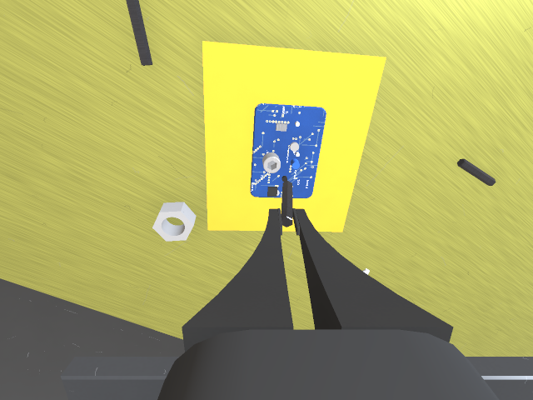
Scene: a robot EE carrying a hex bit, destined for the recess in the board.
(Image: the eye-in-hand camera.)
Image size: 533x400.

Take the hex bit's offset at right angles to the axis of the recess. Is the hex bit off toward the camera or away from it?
away

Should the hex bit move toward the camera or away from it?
toward

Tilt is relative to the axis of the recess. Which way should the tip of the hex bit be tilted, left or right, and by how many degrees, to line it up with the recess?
Left, 8.9 degrees

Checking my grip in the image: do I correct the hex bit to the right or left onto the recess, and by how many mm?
Left, 7 mm

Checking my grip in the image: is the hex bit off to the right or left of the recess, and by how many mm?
Right, 7 mm
